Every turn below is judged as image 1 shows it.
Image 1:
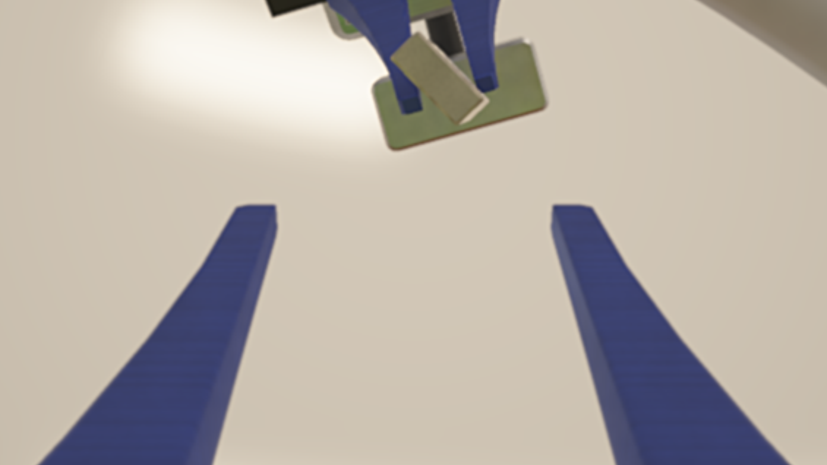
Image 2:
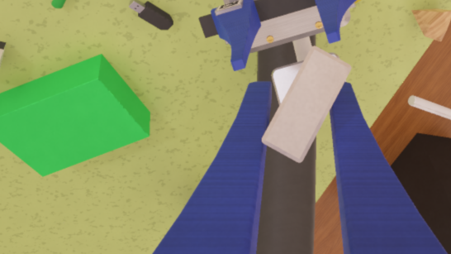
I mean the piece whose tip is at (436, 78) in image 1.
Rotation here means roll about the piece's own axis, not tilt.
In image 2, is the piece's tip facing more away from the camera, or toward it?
away
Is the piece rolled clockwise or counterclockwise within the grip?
counterclockwise
